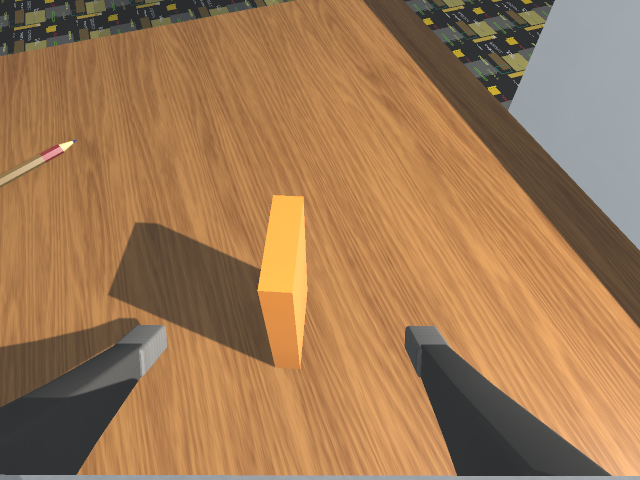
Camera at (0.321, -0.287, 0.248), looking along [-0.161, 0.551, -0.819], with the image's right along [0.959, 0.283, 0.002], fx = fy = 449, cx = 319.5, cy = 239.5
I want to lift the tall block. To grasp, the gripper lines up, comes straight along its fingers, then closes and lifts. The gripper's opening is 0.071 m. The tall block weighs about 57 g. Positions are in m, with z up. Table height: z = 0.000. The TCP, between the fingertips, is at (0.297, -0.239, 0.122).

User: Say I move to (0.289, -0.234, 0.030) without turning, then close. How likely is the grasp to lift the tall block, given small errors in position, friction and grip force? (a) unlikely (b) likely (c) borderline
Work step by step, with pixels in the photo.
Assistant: Open fingertips: (211, 400) and (360, 401)
Their height above the table: 0.030 m
Way in: clear.
Between the pads: nothing. They close 0.034 m short of it.
Answer: a
